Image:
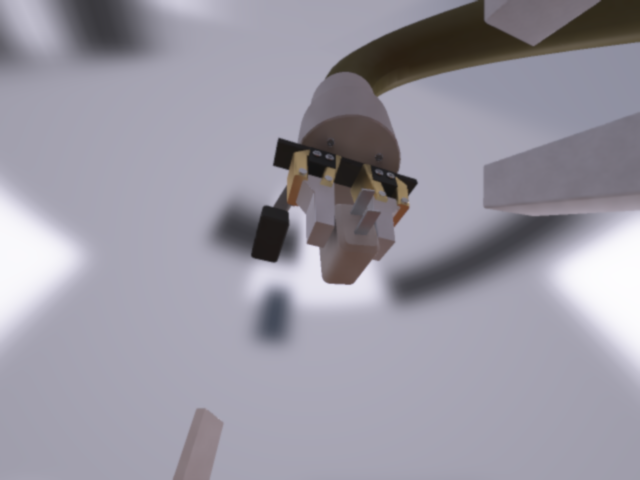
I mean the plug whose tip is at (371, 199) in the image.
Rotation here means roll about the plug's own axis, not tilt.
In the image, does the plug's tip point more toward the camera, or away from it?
Toward

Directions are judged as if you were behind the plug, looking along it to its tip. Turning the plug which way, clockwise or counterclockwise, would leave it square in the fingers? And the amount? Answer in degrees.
Counterclockwise, 8°

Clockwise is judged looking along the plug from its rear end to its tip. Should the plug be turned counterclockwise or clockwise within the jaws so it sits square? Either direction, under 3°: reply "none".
Counterclockwise
